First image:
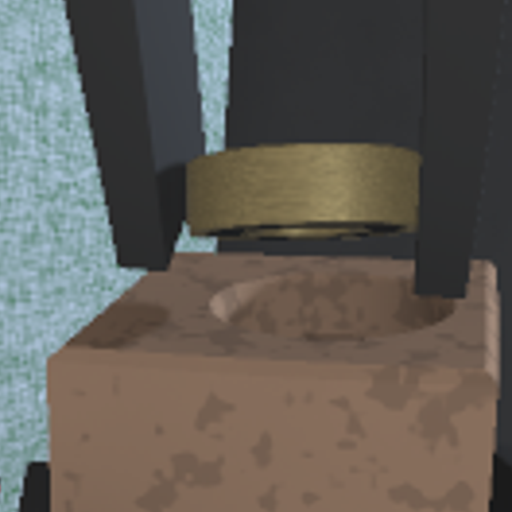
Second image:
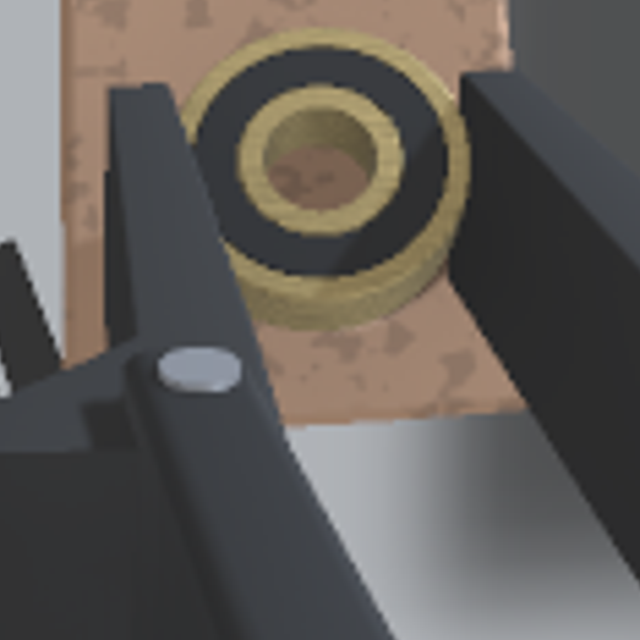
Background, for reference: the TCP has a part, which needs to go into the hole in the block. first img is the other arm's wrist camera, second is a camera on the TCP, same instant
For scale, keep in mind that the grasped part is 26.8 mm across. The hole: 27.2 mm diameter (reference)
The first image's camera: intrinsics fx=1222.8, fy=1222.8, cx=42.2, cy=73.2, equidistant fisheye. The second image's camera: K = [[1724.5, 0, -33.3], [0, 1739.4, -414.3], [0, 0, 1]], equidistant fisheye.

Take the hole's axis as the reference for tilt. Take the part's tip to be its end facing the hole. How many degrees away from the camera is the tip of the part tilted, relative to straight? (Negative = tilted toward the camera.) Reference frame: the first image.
-17°
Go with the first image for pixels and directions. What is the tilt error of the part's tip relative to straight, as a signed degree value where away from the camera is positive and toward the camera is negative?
-17°
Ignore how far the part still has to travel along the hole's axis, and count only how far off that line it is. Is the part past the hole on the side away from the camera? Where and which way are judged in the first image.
No
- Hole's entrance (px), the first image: [332, 302]
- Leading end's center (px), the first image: [305, 232]
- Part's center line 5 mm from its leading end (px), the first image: [304, 187]
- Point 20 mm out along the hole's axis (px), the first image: [334, 129]
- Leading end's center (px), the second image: [316, 195]
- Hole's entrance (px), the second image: [333, 187]
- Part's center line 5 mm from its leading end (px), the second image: [318, 172]
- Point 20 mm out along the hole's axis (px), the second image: [366, 154]
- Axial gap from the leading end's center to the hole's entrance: 8.6 mm
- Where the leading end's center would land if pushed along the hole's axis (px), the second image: [304, 207]
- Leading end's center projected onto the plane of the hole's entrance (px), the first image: [305, 306]
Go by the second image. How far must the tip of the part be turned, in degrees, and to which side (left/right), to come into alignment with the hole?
4 degrees, left
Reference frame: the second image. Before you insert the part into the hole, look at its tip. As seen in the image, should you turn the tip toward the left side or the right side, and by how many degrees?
The left side, 4 degrees
